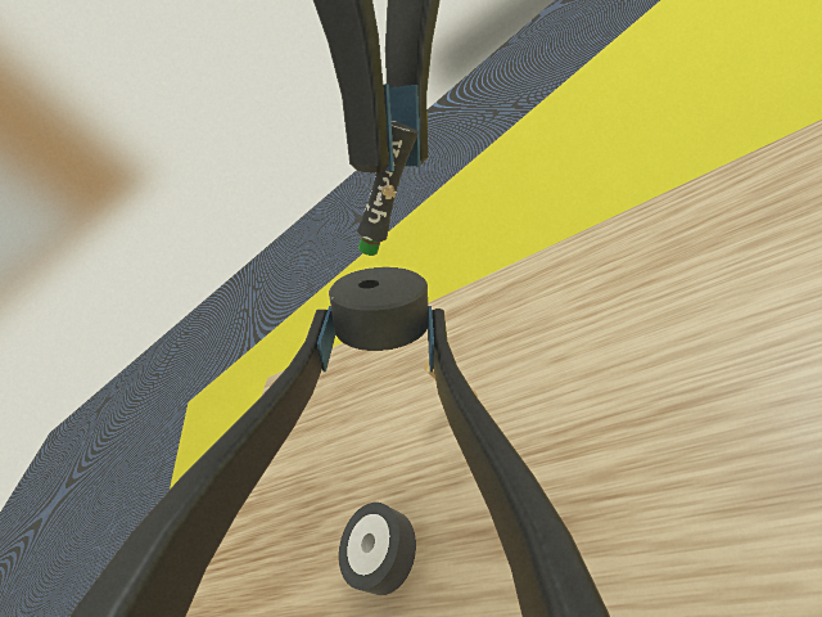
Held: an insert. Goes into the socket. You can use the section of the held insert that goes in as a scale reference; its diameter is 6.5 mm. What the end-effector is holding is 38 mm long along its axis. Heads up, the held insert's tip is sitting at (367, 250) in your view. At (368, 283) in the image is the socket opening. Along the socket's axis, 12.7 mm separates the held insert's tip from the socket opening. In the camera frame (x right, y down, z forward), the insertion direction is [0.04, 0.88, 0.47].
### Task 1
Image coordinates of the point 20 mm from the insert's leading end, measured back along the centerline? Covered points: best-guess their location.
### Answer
(383, 191)

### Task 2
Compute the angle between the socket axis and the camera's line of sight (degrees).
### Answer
66

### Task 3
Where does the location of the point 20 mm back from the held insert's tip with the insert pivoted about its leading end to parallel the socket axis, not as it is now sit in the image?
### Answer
(361, 186)

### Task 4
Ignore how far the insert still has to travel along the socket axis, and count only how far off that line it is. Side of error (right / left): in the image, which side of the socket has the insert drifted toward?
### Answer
Right

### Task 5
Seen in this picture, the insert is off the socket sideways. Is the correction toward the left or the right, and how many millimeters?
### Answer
Toward the left, 1 mm

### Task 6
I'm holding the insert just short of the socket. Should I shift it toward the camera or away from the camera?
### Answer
I should shift it away from the camera.

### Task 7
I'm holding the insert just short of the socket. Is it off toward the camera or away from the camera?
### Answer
It's off toward the camera.

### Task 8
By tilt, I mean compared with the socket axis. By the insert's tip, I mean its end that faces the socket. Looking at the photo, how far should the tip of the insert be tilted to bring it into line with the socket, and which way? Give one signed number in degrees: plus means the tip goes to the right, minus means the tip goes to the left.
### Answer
19°

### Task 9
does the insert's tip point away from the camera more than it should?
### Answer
yes

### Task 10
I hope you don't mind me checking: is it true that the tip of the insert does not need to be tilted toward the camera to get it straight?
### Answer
No
